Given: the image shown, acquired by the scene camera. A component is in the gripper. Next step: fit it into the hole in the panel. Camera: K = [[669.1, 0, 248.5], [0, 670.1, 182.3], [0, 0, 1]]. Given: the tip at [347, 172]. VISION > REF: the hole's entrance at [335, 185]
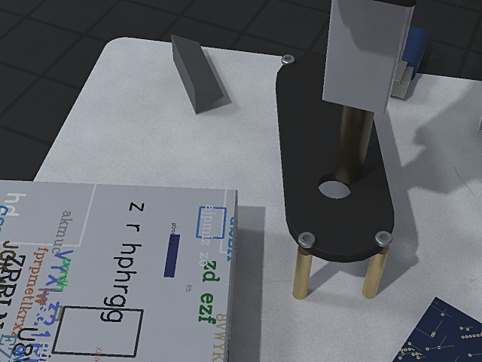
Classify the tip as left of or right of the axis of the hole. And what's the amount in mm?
Right, 3.4 mm
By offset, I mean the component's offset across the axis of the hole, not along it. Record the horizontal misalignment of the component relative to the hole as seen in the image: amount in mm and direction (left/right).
3.4 mm right
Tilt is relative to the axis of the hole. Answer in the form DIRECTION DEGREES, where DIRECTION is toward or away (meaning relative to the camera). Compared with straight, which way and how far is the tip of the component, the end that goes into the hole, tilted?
away 5
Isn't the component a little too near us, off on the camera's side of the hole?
No
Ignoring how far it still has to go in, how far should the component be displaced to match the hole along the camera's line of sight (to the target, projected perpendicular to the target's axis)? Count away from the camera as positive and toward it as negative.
-6.3 mm
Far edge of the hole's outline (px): [337, 173]
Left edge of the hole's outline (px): [318, 182]
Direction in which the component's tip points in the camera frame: [0.01, 0.60, 0.80]
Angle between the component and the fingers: 0 degrees
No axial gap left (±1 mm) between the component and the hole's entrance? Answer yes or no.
Yes
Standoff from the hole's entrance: 0.6 mm
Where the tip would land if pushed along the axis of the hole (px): [347, 173]
